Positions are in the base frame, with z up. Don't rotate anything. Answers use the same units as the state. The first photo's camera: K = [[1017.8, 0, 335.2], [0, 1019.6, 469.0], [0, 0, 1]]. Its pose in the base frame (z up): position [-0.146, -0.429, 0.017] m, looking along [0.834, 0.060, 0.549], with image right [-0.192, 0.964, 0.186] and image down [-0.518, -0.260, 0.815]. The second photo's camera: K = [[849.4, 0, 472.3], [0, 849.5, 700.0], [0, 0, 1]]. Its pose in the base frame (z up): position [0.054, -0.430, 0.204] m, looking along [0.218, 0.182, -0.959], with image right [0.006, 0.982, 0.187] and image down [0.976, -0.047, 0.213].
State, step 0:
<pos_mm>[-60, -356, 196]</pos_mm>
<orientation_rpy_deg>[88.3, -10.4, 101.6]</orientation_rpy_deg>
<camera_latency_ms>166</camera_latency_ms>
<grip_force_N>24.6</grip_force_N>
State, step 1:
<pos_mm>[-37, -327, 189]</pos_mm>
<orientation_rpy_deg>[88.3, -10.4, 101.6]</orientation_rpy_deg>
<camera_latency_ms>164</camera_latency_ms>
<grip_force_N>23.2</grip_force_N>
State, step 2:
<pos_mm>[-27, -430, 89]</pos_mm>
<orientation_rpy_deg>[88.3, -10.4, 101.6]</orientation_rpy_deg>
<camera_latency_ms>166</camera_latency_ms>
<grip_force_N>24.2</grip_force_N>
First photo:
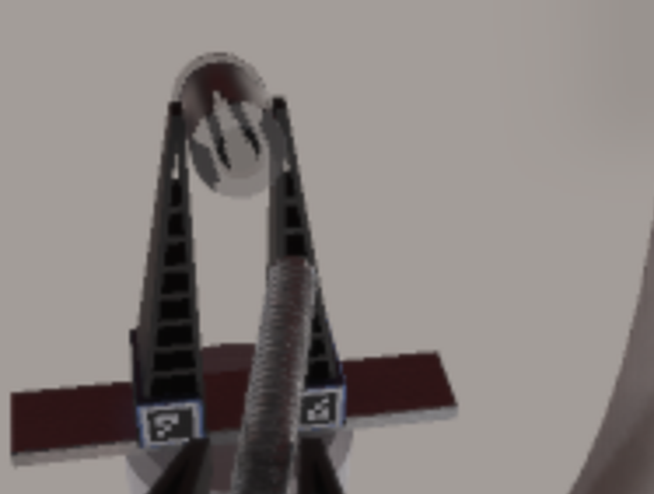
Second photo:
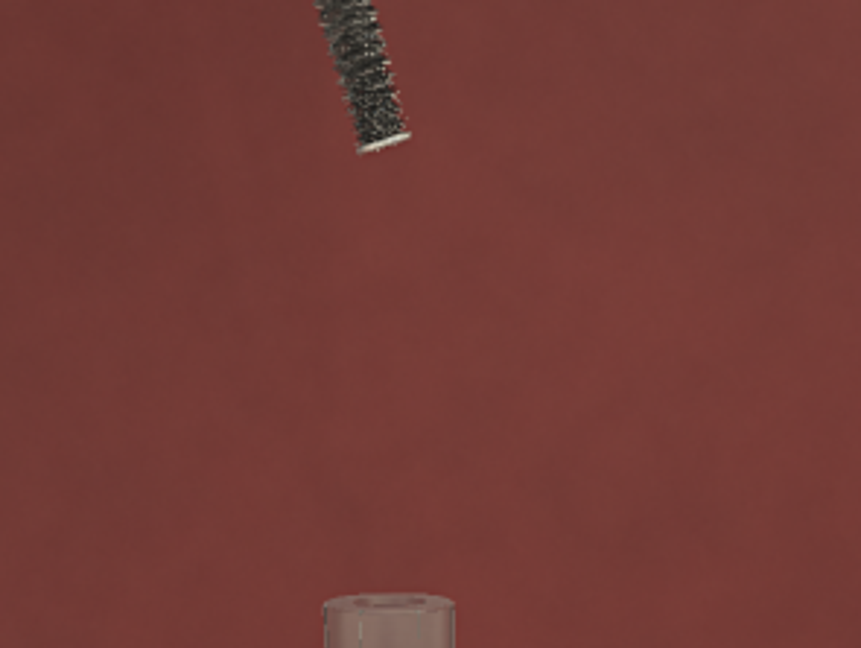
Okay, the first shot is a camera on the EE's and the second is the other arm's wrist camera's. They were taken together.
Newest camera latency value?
166 ms
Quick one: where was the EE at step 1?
[-37, -327, 189]
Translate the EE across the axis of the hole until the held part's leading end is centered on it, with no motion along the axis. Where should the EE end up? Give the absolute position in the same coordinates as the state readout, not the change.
[-27, -431, 87]
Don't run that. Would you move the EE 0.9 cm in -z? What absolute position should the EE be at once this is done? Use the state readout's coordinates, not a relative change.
[-27, -430, 80]
